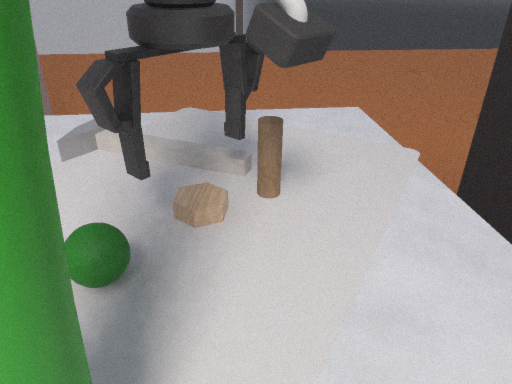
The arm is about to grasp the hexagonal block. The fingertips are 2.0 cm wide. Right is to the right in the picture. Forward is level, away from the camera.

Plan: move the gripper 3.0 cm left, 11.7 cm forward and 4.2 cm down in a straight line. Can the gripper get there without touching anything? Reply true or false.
true
